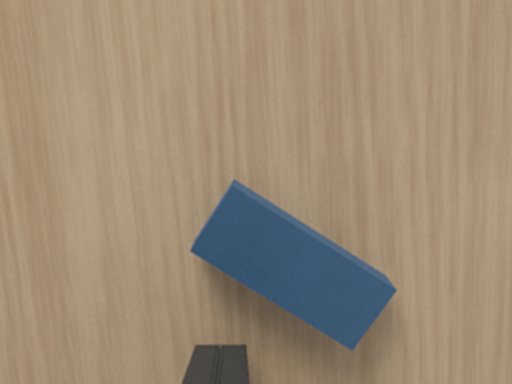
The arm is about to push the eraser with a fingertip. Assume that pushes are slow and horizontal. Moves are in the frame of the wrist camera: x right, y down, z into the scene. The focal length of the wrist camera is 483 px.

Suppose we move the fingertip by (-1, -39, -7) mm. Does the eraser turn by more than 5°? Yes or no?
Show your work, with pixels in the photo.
The push goes from (221, 365) to (215, 233).
In the photo, it goes mostly up.
The center of mass is at (292, 263).
The push's line passes left of the center of mass.
Pushing up, left of the center of mass, turns it clockwise.
Answer: Yes
